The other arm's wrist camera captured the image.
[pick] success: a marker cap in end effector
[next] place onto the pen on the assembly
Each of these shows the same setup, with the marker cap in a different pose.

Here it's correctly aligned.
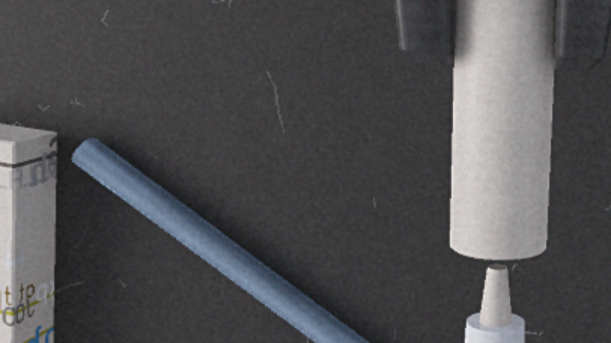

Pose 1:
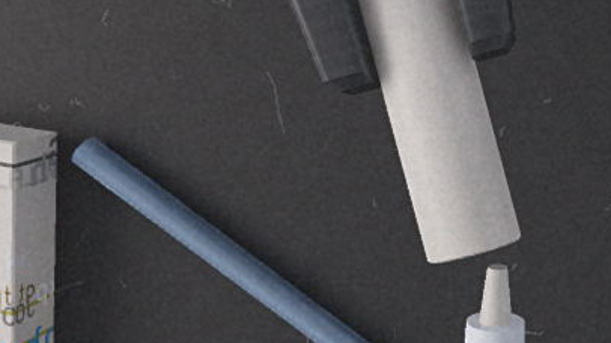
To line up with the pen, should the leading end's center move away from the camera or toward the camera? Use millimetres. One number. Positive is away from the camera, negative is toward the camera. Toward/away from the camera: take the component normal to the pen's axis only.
-0.4

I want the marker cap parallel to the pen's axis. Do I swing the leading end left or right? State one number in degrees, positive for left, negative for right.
+17
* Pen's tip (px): (497, 267)

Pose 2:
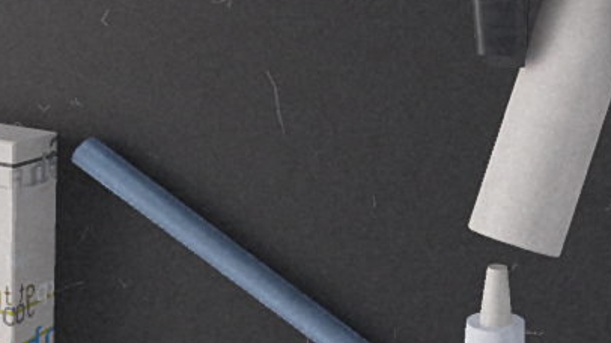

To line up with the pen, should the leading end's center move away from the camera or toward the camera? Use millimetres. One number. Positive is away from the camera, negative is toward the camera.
-0.3

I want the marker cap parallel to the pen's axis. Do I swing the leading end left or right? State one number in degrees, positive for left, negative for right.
-16
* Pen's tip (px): (497, 267)

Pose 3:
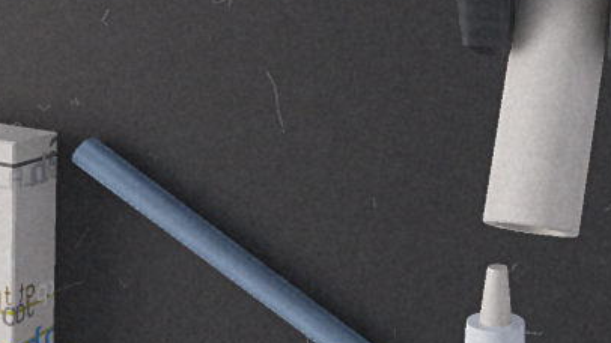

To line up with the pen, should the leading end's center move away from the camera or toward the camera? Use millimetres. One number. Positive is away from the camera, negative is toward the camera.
+0.1

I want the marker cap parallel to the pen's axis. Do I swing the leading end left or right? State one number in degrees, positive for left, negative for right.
-7
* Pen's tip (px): (497, 267)

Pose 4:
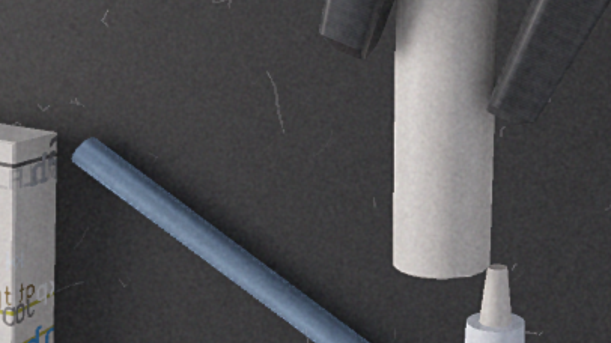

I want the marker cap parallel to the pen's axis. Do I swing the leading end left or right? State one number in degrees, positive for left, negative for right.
0
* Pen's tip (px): (497, 267)

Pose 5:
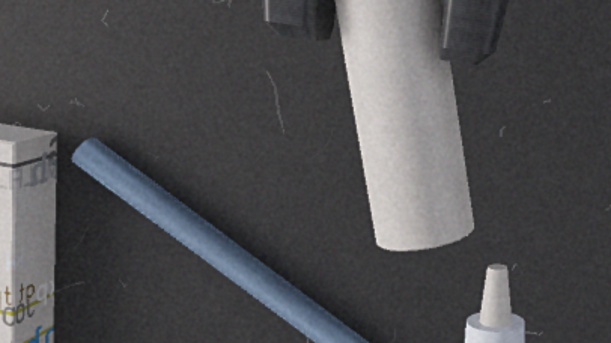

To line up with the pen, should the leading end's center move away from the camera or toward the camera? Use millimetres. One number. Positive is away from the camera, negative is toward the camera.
+1.3

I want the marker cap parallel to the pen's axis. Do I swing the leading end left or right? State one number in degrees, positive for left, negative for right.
+10
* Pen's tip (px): (497, 267)

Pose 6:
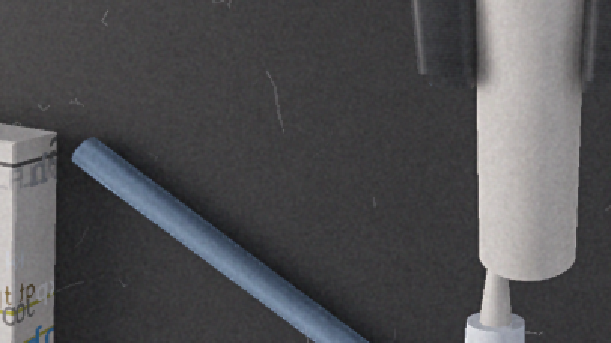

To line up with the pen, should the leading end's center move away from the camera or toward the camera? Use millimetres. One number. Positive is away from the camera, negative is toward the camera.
+0.1

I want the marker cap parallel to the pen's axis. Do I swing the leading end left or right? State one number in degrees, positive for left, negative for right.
+2
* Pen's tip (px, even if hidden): (497, 267)

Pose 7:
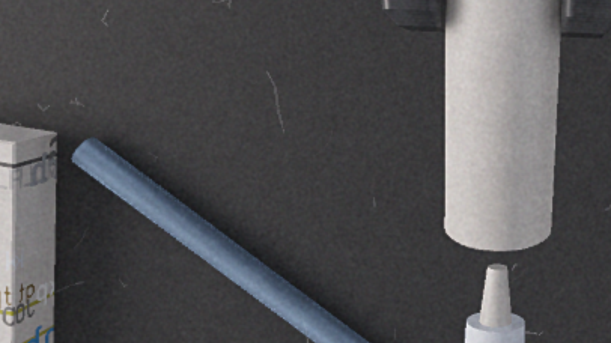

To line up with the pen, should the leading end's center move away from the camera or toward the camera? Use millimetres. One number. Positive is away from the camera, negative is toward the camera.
+11.5

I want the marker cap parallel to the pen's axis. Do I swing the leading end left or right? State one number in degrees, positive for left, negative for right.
0
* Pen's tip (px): (497, 267)
